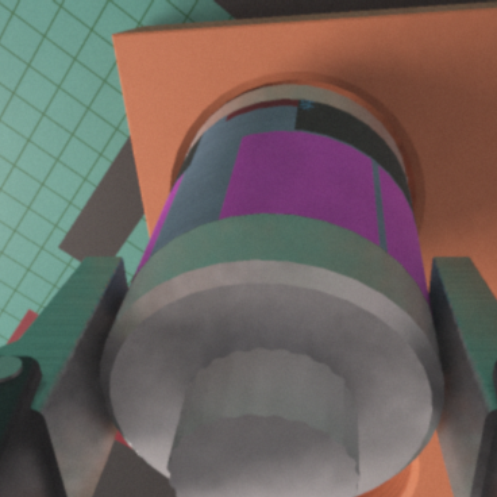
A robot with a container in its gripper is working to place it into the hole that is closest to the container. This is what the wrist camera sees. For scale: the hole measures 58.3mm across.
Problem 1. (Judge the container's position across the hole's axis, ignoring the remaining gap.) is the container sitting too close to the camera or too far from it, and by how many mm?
too close to the camera, 6.1 mm

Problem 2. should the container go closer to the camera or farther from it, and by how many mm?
farther from the camera, 6.1 mm

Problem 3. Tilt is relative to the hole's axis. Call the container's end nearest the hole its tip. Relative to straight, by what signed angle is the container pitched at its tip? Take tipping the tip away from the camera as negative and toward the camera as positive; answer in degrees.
+11°

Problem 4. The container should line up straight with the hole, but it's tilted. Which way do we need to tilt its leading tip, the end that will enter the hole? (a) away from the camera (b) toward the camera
a

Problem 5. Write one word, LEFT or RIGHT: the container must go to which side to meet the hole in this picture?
RIGHT

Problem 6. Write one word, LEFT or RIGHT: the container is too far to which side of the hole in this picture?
LEFT
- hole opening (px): (297, 207)
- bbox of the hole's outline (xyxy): [177, 81, 416, 313]
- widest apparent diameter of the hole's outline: 239 px
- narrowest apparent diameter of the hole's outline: 231 px
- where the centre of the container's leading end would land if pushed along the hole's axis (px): (295, 182)
